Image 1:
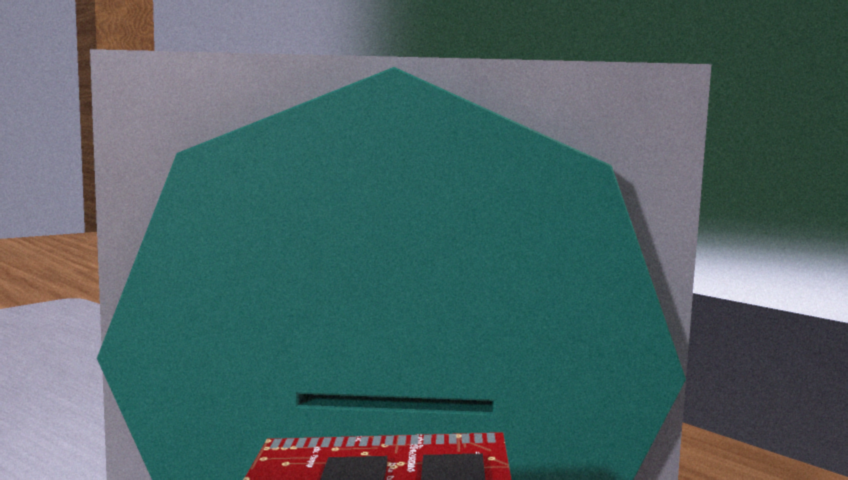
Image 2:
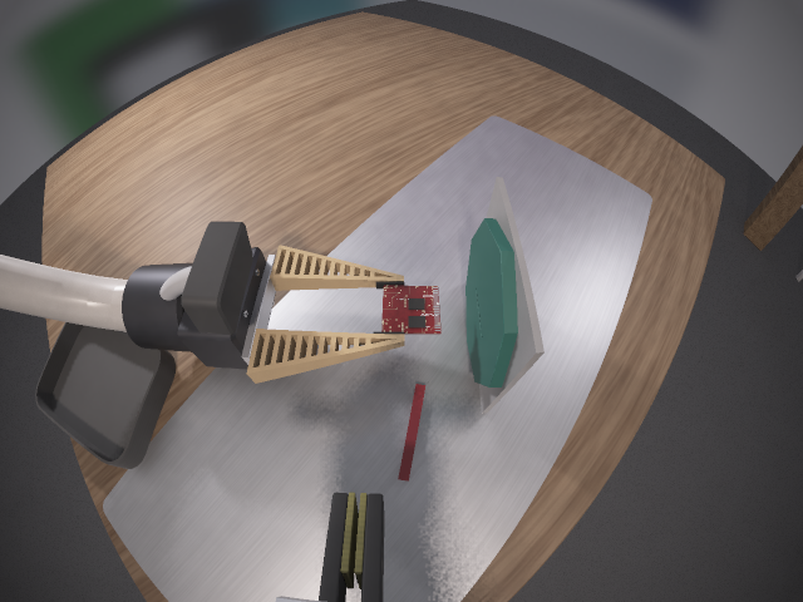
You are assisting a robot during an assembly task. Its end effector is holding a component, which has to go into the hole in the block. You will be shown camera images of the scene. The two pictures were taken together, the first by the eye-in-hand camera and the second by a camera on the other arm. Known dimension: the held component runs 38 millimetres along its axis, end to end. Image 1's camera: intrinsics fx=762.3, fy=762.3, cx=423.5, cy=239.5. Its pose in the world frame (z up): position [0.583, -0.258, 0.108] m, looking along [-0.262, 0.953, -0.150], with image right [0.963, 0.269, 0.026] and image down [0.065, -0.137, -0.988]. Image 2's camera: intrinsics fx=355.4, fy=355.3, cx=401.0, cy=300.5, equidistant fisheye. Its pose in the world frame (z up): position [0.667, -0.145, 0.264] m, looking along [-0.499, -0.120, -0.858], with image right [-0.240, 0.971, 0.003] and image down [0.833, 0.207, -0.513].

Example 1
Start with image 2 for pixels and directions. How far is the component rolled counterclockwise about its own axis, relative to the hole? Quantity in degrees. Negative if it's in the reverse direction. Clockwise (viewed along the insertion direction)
4
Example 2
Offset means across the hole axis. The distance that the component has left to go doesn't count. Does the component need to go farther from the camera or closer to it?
Farther from the camera, by 4 mm.
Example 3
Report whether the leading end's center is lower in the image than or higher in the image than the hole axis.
higher
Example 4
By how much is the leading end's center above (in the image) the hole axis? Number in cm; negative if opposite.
0.2
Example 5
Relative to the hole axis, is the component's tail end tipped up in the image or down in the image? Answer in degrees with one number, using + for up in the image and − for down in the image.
0
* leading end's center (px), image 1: (384, 439)
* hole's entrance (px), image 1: (395, 403)
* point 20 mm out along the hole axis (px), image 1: (387, 445)
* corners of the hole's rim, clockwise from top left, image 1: (298, 394), (493, 401), (493, 413), (298, 405)
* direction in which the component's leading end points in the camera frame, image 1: [0.03, -0.15, 0.99]
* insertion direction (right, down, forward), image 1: [0.03, -0.15, 0.99]
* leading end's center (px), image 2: (439, 309)
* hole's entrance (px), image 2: (478, 312)
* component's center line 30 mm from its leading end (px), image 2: (394, 308)
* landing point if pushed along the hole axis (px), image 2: (479, 309)
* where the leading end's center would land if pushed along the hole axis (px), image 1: (396, 382)
